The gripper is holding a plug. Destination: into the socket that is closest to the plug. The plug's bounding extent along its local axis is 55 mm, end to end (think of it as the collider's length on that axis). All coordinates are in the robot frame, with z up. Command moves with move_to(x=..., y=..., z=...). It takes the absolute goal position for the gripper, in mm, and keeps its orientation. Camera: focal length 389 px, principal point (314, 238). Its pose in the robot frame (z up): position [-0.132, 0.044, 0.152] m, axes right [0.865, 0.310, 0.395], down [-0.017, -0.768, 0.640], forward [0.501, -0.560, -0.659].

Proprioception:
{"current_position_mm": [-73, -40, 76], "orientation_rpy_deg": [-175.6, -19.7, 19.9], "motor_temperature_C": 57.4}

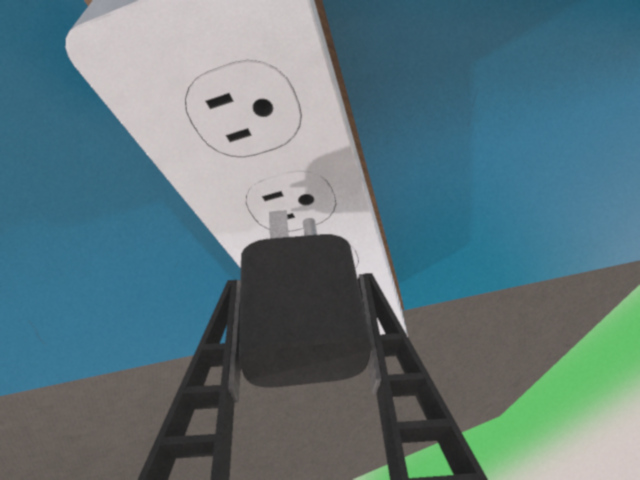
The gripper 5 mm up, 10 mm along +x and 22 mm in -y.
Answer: move_to(x=-63, y=-62, z=81)

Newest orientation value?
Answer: [-175.6, -19.7, 19.9]

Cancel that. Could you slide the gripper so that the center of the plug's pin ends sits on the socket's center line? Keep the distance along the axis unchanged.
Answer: move_to(x=-73, y=-40, z=76)
